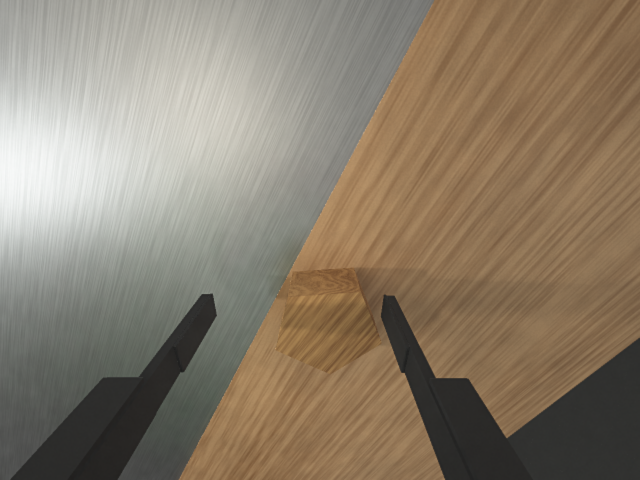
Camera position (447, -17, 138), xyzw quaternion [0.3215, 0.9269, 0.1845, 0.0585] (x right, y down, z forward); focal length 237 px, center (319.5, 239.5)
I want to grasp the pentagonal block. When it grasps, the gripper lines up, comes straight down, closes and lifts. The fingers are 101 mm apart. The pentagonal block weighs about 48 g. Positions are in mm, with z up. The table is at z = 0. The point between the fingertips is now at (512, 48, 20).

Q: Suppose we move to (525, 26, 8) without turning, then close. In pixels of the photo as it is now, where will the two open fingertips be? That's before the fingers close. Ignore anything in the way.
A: (183, 281) and (342, 282)

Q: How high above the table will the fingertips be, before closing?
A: 8 mm

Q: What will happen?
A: A finger hits the pentagonal block on the way in.
